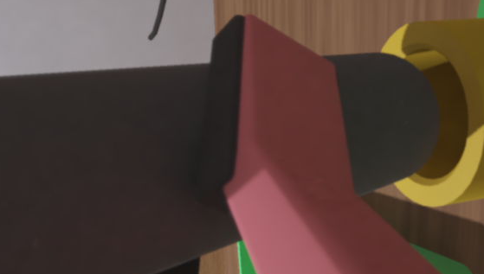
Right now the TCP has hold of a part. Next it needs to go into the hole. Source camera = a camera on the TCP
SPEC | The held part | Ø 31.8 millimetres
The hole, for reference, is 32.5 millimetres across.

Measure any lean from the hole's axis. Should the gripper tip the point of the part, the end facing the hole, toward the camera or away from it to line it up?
Toward the camera

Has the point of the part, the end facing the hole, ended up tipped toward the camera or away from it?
Away from it

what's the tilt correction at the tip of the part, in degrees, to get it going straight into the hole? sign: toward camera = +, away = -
+27°

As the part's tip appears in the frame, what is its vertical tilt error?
Tip tilted up

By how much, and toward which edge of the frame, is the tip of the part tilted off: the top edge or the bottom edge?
3° toward the top edge
